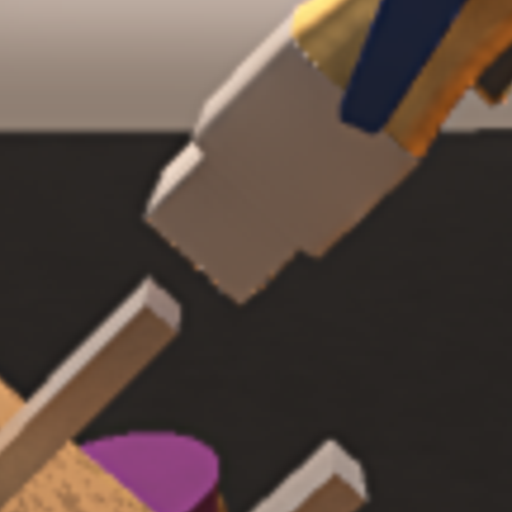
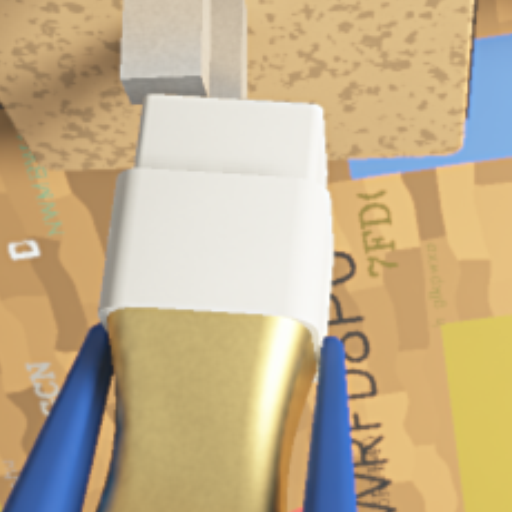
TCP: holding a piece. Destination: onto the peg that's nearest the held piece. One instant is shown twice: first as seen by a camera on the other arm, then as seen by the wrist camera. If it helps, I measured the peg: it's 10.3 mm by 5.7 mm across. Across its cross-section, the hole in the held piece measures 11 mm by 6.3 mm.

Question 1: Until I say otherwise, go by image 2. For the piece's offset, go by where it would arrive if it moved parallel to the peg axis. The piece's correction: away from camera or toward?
Away from the camera.
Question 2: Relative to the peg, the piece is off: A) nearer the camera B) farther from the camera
A
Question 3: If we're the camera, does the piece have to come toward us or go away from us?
away from us
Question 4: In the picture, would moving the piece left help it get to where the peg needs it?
Yes
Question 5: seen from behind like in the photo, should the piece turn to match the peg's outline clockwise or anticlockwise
anticlockwise
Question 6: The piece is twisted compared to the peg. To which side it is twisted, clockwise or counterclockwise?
Clockwise
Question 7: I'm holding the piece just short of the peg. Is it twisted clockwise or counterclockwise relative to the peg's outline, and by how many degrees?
Clockwise, 2 degrees.
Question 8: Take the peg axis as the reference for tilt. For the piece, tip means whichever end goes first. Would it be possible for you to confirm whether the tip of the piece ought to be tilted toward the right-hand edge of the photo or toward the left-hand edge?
It ought to be tilted toward the left-hand edge.
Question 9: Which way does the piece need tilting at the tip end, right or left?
Left
